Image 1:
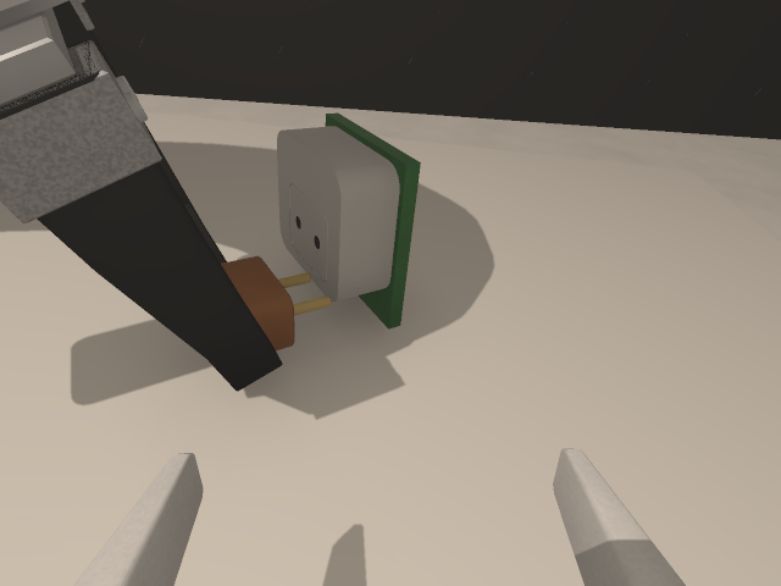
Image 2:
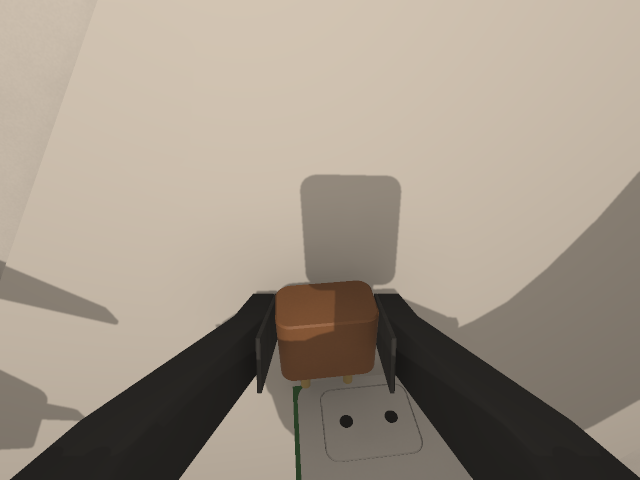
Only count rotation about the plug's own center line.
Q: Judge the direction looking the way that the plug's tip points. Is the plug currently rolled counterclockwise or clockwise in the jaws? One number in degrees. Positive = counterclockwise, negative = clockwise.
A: 6
